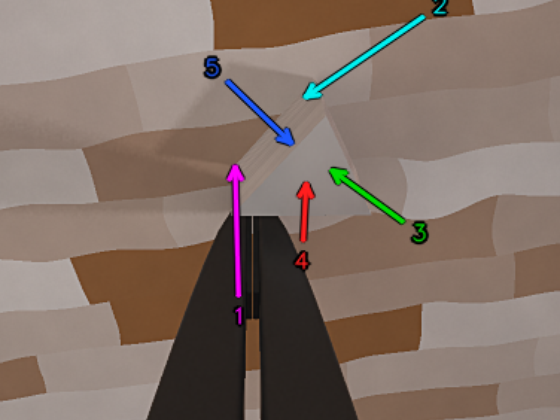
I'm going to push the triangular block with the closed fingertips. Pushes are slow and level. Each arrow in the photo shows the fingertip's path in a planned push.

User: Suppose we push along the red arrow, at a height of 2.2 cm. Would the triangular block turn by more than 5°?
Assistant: No
